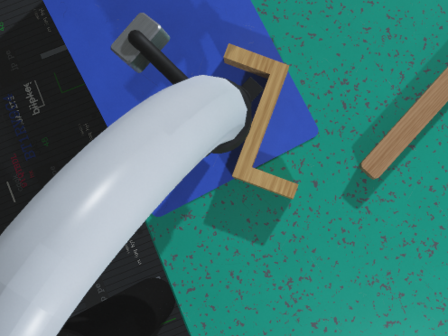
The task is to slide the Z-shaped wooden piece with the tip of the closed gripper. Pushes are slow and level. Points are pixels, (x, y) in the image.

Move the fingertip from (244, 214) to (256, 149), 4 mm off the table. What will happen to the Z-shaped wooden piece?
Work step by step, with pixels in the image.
In the image, it goes mostly up.
The center of mass is at (260, 122).
The push's line passes through the center of mass.
Pushing up, through the center of mass, slides it with almost no turn.
Answer: It slides along with almost no turn.
